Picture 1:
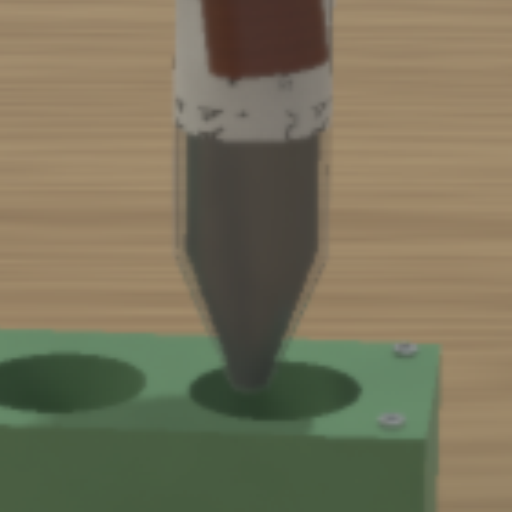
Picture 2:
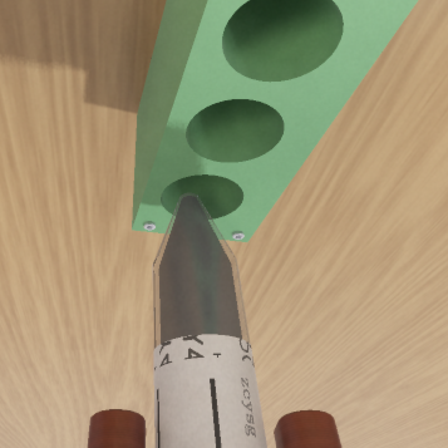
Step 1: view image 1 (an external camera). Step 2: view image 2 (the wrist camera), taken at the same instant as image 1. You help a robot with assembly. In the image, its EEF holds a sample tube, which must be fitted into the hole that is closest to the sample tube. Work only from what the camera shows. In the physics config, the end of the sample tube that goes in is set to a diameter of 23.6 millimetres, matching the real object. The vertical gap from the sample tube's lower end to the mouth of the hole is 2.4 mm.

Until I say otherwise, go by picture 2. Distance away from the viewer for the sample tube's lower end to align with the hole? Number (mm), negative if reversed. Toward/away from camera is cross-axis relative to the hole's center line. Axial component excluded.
5
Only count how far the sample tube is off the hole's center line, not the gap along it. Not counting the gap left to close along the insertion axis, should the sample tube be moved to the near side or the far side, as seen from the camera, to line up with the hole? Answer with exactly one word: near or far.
far
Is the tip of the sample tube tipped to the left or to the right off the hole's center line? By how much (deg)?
1° left
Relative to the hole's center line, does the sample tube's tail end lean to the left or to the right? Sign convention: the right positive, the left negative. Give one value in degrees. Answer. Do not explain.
1
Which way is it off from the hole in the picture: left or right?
Left
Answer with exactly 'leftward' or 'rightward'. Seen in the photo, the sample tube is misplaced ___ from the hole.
leftward
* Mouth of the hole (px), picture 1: (275, 390)
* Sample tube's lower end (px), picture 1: (250, 386)
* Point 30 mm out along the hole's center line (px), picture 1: (277, 206)
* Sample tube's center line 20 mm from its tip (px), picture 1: (251, 262)
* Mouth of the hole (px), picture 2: (202, 198)
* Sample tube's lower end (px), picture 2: (189, 197)
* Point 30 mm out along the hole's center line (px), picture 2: (210, 295)
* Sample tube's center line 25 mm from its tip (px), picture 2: (196, 279)
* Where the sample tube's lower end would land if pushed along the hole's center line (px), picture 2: (188, 191)
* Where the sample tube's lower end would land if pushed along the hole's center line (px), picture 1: (250, 401)
